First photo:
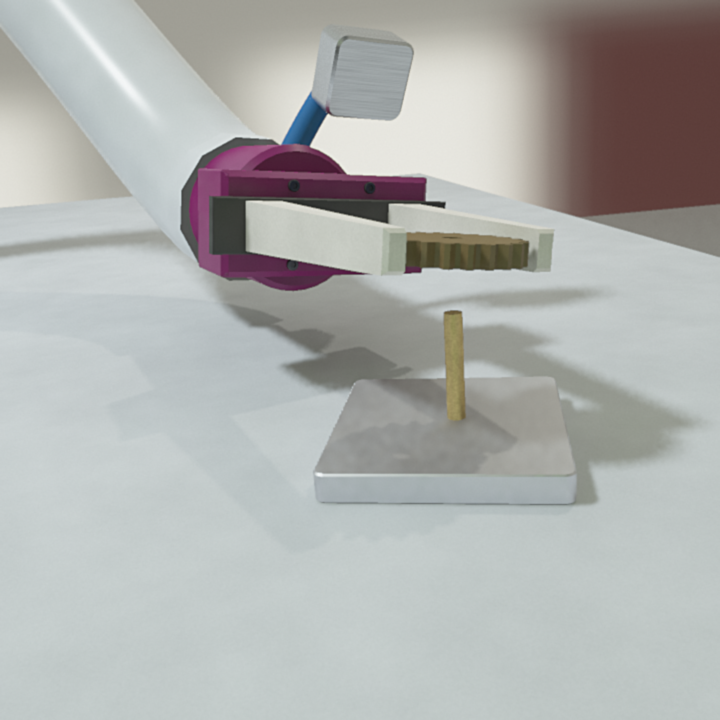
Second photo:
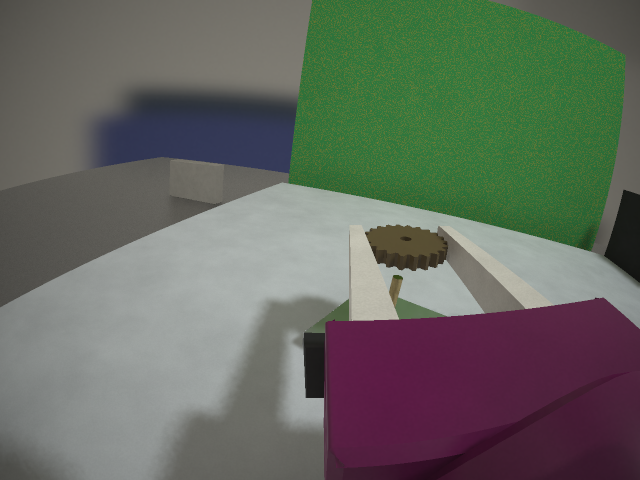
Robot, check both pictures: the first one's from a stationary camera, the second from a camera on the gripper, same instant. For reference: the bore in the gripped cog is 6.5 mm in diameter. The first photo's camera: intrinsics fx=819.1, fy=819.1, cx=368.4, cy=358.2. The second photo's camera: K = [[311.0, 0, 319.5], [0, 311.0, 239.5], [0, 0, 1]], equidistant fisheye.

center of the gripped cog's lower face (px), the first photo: (450, 261)
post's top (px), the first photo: (452, 312)
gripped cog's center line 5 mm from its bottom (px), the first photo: (451, 246)
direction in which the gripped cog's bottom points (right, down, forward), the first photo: [-0.04, 0.97, 0.22]
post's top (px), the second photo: (397, 277)
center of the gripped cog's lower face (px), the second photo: (404, 251)
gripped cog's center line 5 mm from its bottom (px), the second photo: (405, 243)
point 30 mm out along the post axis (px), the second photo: (409, 228)
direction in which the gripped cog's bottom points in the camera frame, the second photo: [0.00, 0.93, 0.37]
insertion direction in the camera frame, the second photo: [-0.13, 0.93, 0.35]
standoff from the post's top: 16 mm
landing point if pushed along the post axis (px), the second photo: (398, 277)
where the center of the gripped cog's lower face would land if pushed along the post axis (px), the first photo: (452, 312)
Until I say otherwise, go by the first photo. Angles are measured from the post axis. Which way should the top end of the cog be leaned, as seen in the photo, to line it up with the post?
Left
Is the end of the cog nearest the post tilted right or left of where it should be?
left
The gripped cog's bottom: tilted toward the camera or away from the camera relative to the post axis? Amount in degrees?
toward, 5°
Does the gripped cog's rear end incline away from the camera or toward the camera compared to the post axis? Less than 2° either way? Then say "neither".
away
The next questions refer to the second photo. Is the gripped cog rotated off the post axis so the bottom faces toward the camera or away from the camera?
away
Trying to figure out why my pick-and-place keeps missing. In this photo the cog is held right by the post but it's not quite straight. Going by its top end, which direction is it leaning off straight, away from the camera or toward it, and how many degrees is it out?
Toward the camera, 4°
